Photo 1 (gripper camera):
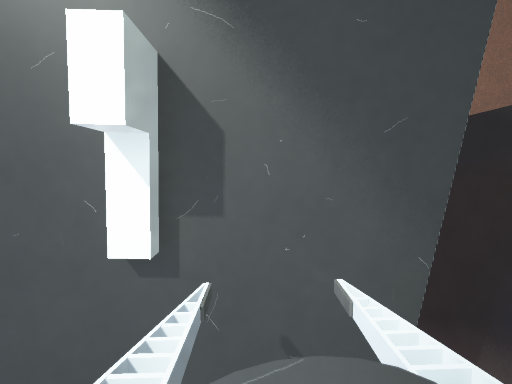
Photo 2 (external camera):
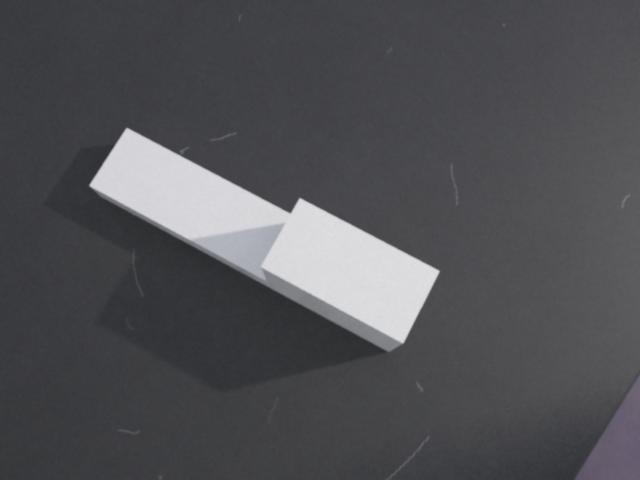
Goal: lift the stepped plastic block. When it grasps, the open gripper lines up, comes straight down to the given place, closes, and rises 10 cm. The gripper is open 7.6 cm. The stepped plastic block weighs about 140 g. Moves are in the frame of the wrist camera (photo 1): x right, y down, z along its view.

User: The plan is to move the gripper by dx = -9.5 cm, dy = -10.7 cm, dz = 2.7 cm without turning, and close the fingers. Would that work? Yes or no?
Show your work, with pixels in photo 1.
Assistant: Open fingertips: (88, 128) and (192, 125)
Their height above the table: 1.3 cm
Way in: clear.
The fingers overlap it by 3.8 cm from their tips.
Width at the pads: 3.2 cm
Once gripped, the pads press on it head-on.
Weight: about 140 g
Center of mass: (124, 123), 0.3 cm horizontally from the middle of where it's gripped
The pads can hold that.
Answer: Yes
